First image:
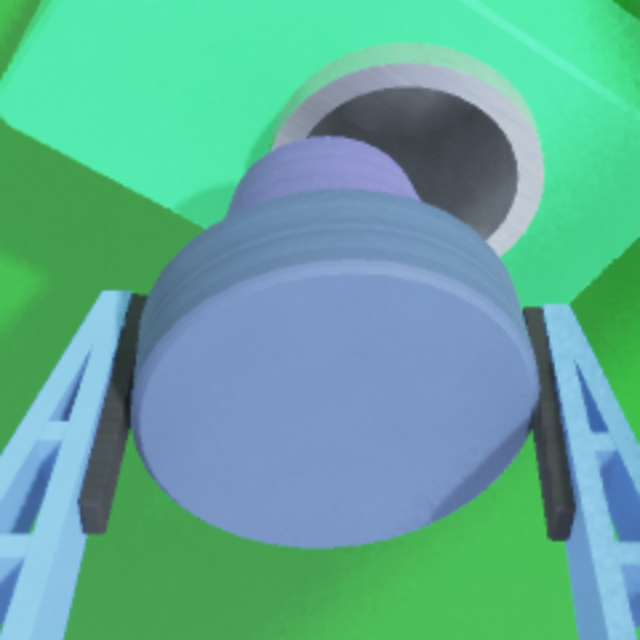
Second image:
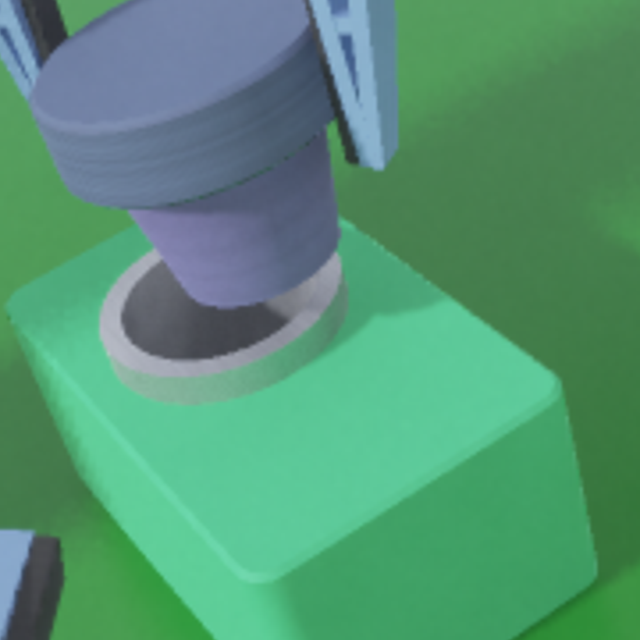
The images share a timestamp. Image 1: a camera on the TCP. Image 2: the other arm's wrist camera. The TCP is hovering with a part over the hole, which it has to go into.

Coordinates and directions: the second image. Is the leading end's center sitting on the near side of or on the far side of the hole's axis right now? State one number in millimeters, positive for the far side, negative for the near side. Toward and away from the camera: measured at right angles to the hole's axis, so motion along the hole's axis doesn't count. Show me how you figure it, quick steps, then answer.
The second image: leading end at x=261, y=254, hole at x=218, y=293
The first image: leading end at x=323, y=213, hole at x=406, y=182
Let g be the gap along the axis, d the offset away from the second image's camera, and s the offset to the right in the second image
s ≈ 8.0 mm
In the second image it looks 3.3 mm out along the axis: 0.82 g + 0.57 d - 0.01 s = 3.3
In the first image it looks -11.1 mm across the axis (right is positive): 0.55 d - 0.83 s = -11.1
Solving: g = 9.8 mm, d = -8.1 mm
=> -8.1
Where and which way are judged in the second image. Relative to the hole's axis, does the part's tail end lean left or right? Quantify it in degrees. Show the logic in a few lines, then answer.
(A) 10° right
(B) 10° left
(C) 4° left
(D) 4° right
Leading end at x=261, y=254
30 mm back along its center line: x=192, y=81
If it were straight, that would be at x=207, y=82
The difference has a component of 14.7 px left
At about 7.26 px/mm, that's 14.7 / 7.26 = 2.0 mm
Its tail end leans asin(2.0 / 30) = 4° that way, so its leading end points right
=> C
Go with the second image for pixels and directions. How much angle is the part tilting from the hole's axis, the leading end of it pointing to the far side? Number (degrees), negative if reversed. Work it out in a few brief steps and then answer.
If it were straight, the part would be seen about 56° from end-on
It's seen about 59° from end-on
Its tail end leans 59 - 56 = 3° to the far side, so its leading end points to the near side
=> -3
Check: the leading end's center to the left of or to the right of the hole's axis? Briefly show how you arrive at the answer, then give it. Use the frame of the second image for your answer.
Leading end at x=261, y=254, hole at x=218, y=293
Gap along the axis ≈ 9.7 mm
Pushed straight in, it lands at x=277, y=305
Its miss has a component of 52.2 px right
Scale that way ≈ 6.56 px/mm
Offset = 52.2 / 6.56 = 8.0 mm
=> Right
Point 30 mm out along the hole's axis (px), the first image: x=411, y=328
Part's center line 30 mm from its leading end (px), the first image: x=336, y=375
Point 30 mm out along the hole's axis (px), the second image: x=164, y=131
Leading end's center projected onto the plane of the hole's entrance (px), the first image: x=326, y=171
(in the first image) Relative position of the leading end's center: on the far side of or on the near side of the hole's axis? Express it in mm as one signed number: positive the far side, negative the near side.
-1.7
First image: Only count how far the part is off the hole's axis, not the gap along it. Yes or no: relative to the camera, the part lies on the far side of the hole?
No
